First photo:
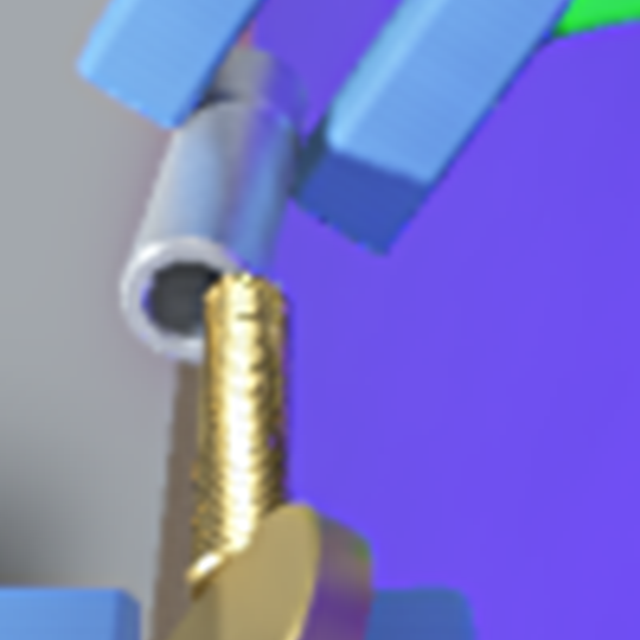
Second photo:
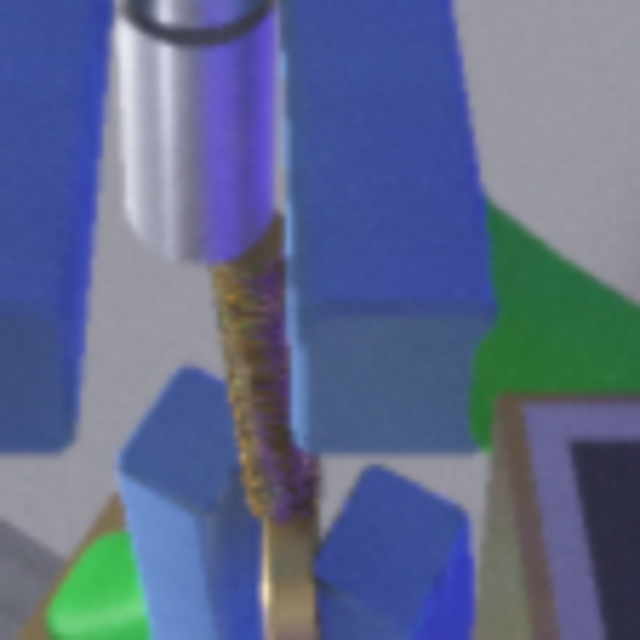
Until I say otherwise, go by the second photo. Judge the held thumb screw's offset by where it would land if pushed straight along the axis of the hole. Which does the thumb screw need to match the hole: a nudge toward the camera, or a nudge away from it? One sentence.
It needs a nudge away from the camera.
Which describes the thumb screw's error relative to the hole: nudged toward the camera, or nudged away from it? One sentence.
It's nudged toward the camera.
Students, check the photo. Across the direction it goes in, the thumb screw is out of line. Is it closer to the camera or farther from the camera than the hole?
Closer
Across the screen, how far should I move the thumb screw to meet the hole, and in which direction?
3 mm to the left
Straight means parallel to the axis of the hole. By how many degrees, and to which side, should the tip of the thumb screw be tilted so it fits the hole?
6° to the right
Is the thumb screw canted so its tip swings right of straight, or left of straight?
Left
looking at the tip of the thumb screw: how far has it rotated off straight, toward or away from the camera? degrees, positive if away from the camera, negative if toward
+3°
